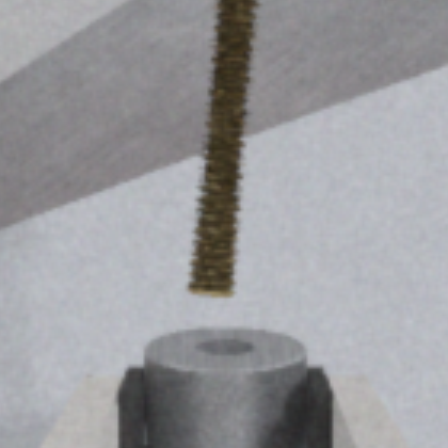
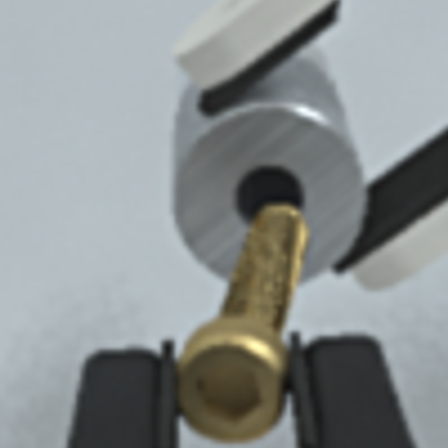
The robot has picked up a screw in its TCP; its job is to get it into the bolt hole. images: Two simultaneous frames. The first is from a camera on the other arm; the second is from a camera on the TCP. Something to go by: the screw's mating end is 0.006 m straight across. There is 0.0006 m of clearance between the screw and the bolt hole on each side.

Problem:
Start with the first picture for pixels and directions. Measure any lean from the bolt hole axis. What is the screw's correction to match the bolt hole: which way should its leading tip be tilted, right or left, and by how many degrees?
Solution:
Right, 5 degrees
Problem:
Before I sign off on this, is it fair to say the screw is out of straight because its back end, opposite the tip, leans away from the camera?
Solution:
Yes
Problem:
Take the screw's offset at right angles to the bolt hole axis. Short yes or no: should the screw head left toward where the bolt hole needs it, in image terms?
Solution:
No
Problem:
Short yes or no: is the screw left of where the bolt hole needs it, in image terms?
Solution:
Yes
